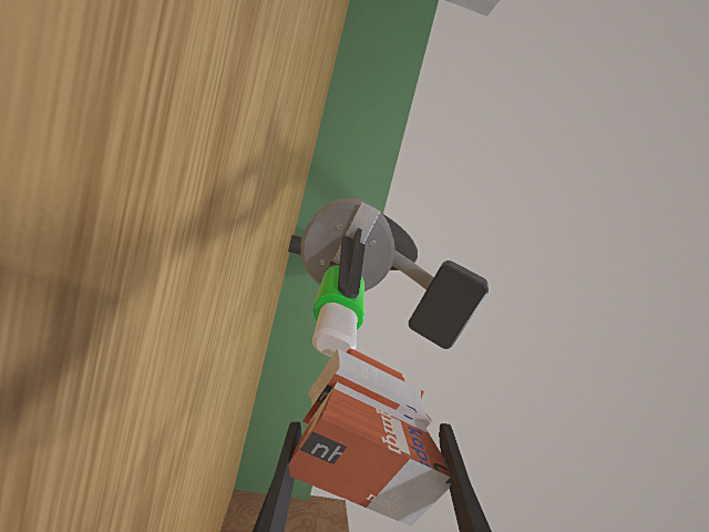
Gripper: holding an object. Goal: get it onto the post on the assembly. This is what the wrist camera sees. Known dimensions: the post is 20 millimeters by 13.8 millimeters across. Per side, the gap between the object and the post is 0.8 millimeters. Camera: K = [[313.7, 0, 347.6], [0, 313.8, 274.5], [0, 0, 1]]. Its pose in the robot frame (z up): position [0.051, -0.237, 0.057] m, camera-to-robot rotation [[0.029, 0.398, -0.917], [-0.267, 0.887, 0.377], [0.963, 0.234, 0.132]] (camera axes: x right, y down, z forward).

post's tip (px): (333, 346)
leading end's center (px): (365, 378)
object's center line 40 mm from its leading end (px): (369, 468)
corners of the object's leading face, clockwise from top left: (349, 346), (405, 374), (379, 407), (325, 382)
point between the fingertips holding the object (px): (369, 428)
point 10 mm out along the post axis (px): (331, 361)
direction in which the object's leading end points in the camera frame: [0.02, -0.35, 0.94]
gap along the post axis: 1.1 cm
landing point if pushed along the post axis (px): (365, 361)
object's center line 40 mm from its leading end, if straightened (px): (365, 470)
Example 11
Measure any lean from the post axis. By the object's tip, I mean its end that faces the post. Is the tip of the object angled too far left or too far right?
Too far left
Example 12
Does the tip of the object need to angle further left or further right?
Further right
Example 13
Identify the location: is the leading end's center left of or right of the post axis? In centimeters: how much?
right, 1.4 cm
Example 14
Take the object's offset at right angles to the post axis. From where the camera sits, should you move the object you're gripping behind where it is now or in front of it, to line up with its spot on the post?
In front
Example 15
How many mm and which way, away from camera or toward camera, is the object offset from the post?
7 mm away from the camera.
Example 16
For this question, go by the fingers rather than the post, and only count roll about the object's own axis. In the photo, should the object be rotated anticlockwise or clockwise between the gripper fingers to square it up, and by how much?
It should be rotated 32° anticlockwise between the fingers.
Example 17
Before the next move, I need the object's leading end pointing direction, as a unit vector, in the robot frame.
[-1.00, 0.04, 0.06]
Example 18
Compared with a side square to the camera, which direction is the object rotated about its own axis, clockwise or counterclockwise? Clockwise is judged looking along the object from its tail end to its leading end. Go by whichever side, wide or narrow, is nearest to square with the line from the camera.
clockwise
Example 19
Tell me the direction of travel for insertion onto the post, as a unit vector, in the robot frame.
[-1.00, 0.00, 0.08]
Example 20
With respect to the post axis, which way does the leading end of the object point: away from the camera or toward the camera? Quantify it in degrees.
away, 2°
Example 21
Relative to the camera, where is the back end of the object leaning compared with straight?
Toward the camera
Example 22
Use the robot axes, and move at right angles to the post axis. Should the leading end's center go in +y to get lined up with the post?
no
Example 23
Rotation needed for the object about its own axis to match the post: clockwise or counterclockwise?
counterclockwise
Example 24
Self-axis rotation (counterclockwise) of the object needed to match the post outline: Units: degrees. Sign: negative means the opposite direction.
4
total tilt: 2°
